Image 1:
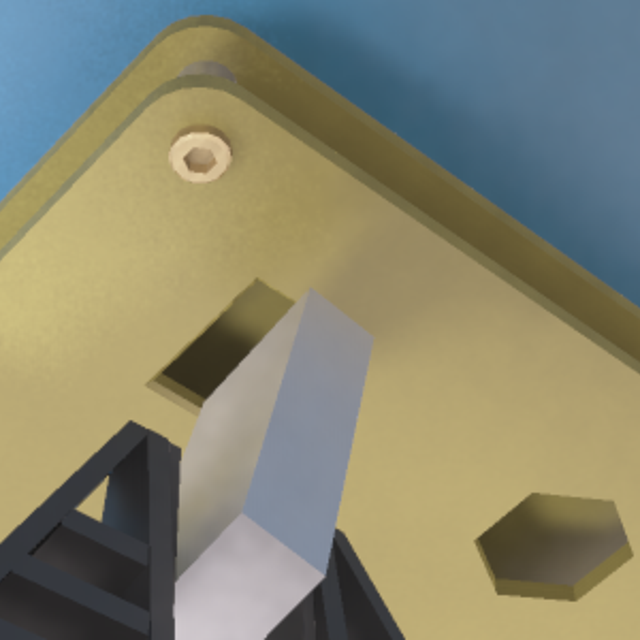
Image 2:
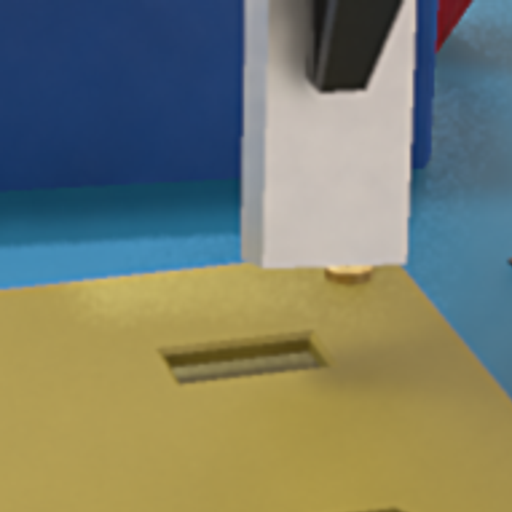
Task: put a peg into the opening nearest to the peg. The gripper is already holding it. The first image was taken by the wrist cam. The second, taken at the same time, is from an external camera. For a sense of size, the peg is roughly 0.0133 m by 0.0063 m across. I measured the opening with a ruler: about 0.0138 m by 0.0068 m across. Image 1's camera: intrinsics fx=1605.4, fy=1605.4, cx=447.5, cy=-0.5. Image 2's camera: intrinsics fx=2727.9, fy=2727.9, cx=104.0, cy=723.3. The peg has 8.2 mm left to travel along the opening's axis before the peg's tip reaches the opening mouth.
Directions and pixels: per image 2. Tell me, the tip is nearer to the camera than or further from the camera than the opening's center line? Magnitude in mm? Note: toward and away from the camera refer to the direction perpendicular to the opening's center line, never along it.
further, 2 mm
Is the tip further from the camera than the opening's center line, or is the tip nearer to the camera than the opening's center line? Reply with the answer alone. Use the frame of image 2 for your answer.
further
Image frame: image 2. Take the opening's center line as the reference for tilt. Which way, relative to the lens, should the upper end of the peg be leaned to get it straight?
Toward the lens
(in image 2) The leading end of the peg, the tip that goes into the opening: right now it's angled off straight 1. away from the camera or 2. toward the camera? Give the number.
2
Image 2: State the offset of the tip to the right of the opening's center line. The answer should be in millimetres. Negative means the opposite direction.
+7
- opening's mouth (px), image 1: [236, 354]
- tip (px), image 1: [288, 370]
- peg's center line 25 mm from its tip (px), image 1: [229, 566]
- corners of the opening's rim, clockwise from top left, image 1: [152, 384], [258, 283], [322, 324], [216, 422]
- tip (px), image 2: [323, 261]
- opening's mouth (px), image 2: [246, 356]
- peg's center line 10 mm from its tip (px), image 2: [326, 147]
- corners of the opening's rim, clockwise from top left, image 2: [162, 350], [309, 333], [331, 363], [181, 381]
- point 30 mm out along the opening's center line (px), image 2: [249, 29]
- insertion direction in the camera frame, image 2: [0.02, 0.84, 0.54]
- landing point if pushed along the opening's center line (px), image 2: [321, 346]
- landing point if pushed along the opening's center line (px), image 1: [288, 301]
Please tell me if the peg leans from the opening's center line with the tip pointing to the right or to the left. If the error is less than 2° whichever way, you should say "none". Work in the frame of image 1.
right
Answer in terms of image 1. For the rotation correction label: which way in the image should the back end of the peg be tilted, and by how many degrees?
Right, 8.7°
